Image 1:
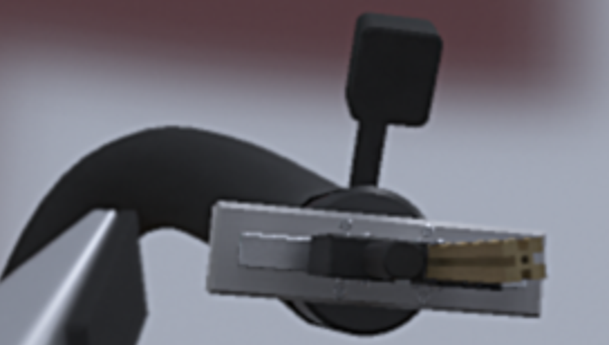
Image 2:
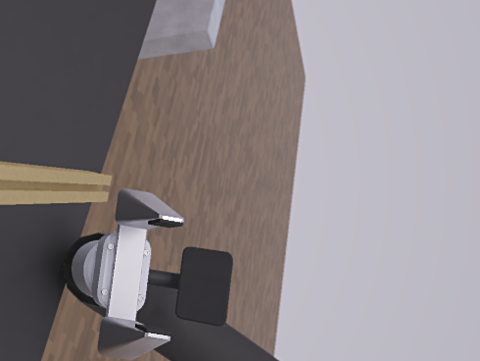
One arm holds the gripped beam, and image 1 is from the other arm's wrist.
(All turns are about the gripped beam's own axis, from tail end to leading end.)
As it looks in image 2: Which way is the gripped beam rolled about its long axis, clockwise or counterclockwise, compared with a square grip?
clockwise
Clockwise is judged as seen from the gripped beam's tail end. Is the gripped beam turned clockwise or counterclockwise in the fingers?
clockwise
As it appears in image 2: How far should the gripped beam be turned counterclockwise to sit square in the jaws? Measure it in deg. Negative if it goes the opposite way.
10.6
